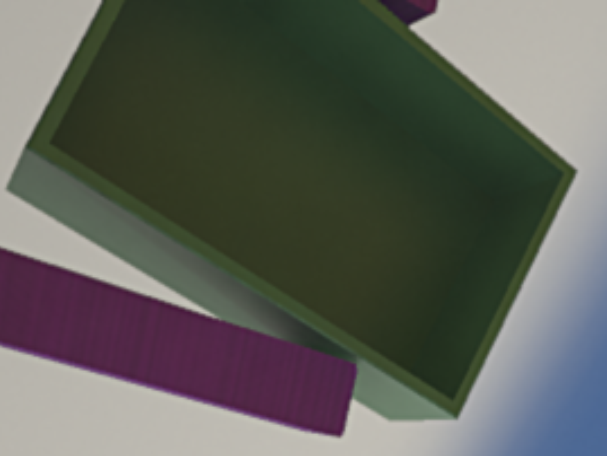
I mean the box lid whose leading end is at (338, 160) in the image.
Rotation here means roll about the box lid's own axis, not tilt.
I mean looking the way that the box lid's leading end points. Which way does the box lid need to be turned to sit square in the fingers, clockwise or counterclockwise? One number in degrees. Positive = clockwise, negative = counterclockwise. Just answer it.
15
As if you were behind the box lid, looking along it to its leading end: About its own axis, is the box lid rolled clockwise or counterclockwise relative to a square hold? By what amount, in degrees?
Counterclockwise, 15°
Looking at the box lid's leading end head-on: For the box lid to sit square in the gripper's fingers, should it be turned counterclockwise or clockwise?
Counterclockwise
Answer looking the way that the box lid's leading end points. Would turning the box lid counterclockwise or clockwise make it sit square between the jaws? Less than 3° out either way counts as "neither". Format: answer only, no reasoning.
Clockwise
